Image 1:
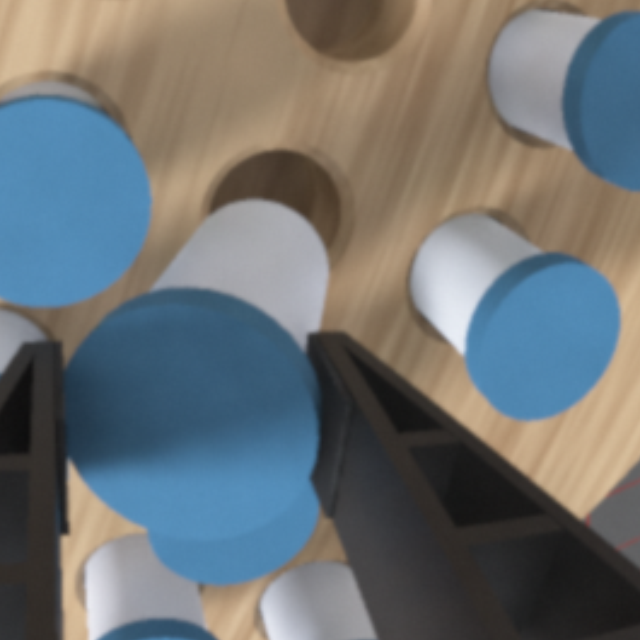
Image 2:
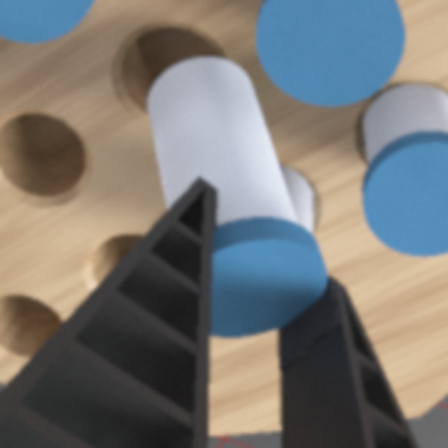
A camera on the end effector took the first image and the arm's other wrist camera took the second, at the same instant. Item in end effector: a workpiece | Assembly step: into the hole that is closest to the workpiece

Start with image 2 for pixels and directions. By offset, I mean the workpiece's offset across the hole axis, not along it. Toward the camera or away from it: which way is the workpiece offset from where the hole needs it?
Toward
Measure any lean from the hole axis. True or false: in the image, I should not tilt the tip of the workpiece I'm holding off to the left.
True
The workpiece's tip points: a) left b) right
a
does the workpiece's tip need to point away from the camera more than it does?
yes
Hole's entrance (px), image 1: [279, 220]
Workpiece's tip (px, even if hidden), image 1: [257, 268]
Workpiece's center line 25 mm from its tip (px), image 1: [231, 326]
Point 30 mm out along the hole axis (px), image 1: [332, 283]
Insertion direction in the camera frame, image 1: [-0.09, -0.36, 0.93]
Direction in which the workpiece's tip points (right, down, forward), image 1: [0.27, -0.32, 0.91]
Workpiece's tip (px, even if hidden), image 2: [199, 97]
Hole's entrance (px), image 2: [171, 78]
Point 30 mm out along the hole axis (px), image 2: [150, 139]
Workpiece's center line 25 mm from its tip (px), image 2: [220, 177]
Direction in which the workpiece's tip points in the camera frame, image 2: [-0.21, -0.73, 0.65]
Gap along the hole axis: 9.8 mm
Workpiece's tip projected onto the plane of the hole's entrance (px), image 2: [204, 79]
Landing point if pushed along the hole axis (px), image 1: [245, 248]
